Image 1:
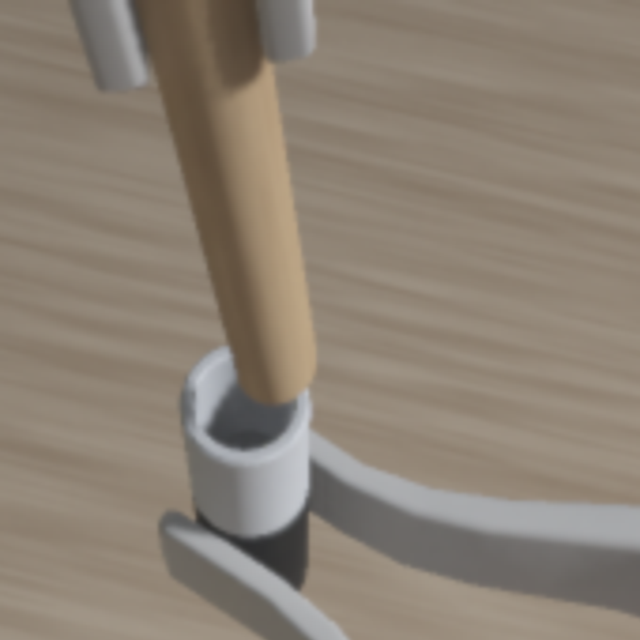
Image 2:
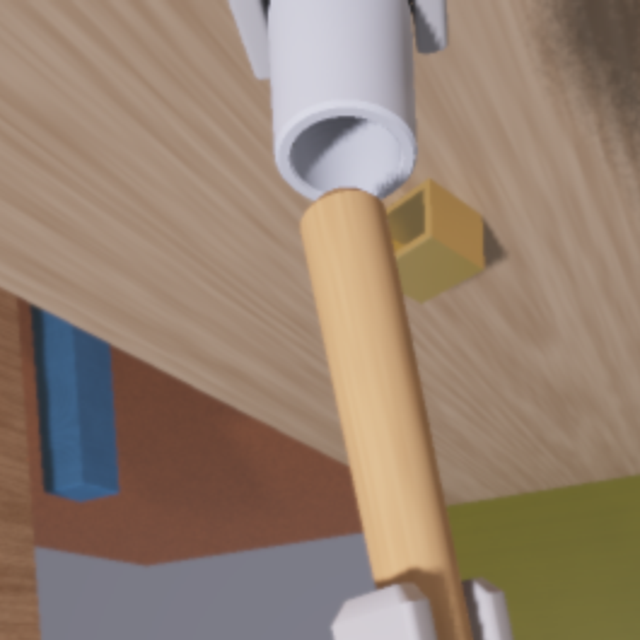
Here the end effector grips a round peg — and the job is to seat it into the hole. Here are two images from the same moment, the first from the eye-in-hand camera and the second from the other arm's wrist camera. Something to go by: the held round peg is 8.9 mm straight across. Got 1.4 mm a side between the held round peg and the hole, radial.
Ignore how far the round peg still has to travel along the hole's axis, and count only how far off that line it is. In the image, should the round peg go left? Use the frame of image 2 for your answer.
No

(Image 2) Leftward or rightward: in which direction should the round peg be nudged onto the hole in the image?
Rightward

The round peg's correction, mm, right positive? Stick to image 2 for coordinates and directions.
0.8 mm

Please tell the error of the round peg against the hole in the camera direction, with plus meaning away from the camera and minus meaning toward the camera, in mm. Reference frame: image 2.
-4.7 mm

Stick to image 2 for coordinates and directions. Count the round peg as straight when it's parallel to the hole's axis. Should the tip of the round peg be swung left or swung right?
It should be swung right.

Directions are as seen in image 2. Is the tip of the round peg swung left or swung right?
It's swung left.
